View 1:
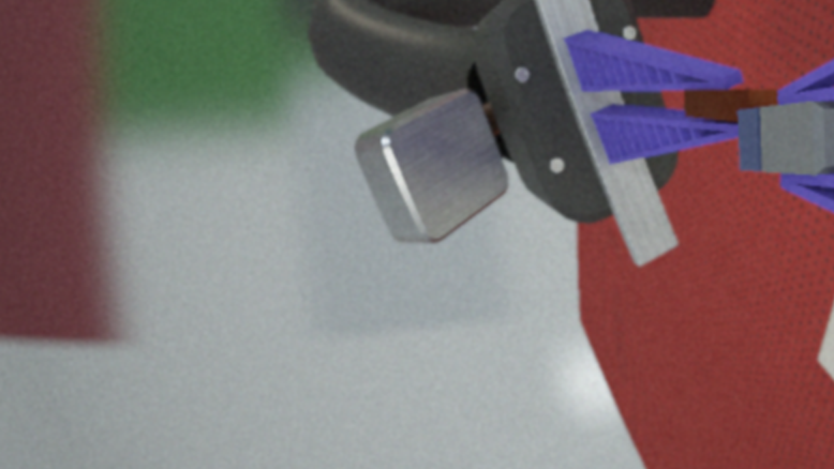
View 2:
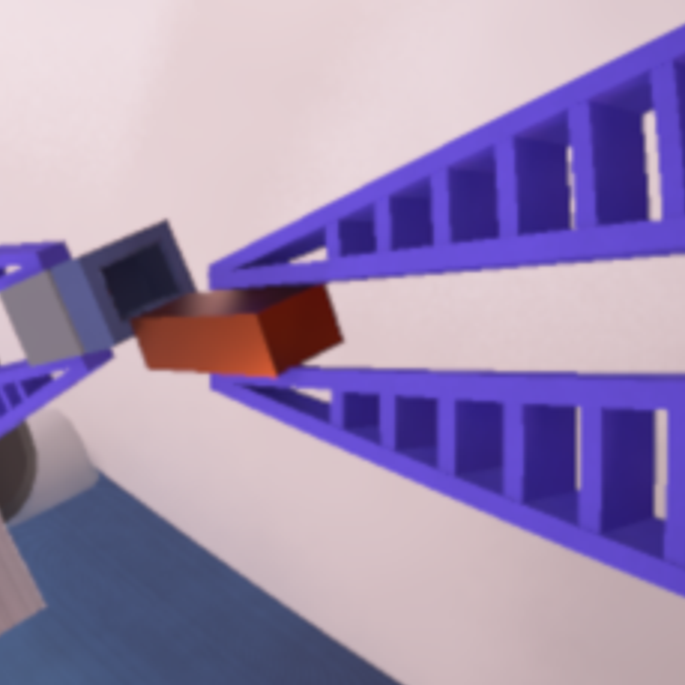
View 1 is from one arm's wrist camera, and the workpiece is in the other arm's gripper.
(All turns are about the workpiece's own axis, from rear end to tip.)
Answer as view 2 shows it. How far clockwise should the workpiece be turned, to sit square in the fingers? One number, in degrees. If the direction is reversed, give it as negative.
20
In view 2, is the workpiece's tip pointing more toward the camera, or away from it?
away
